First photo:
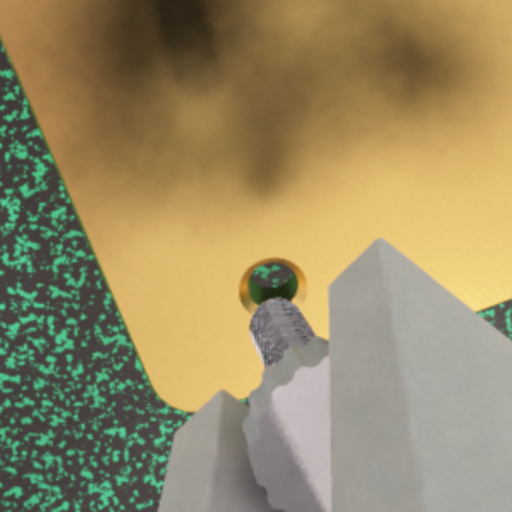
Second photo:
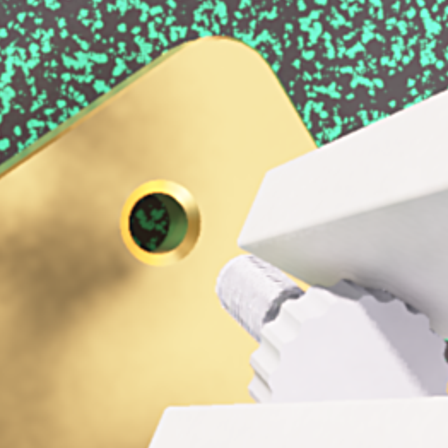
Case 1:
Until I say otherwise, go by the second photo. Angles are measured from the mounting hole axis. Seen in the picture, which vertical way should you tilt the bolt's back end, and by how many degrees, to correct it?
Up, 11.9°
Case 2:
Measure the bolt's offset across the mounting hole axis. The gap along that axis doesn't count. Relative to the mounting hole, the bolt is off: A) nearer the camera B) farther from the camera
B
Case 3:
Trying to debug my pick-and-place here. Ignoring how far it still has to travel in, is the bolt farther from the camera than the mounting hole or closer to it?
Farther
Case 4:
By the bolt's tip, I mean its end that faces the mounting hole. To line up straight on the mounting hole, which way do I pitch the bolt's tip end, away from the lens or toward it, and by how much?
Toward the lens, 3.4°
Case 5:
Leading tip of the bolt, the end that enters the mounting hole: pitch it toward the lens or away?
Toward the lens
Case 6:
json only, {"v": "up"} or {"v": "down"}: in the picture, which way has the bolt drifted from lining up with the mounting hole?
{"v": "down"}
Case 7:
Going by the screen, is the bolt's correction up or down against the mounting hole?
The correction is up on the screen.
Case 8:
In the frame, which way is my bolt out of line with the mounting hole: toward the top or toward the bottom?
bottom
